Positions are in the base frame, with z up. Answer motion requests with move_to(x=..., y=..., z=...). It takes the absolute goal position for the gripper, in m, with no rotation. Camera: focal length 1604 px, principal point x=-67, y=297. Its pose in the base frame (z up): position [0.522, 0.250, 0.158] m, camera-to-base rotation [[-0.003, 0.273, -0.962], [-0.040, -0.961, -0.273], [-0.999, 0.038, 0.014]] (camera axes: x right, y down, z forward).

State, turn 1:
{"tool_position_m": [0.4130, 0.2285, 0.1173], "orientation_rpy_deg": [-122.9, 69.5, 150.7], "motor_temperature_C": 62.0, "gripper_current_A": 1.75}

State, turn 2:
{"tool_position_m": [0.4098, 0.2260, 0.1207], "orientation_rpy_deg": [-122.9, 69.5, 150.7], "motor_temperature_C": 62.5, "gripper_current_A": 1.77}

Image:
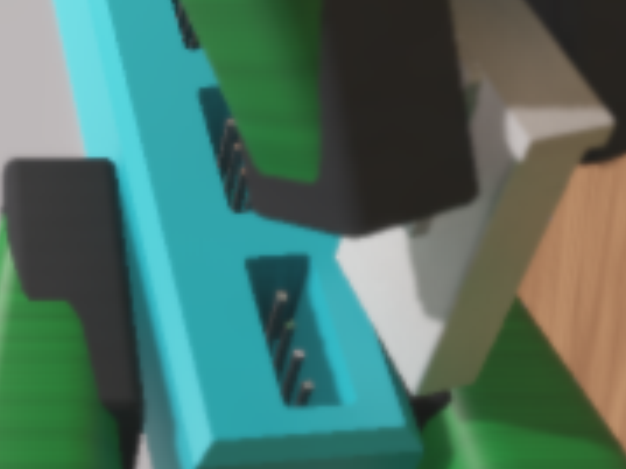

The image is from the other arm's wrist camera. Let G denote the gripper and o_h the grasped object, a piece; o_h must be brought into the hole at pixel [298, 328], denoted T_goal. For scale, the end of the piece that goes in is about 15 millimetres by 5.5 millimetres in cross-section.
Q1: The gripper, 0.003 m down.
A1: move_to(x=0.4098, y=0.2260, z=0.1177)
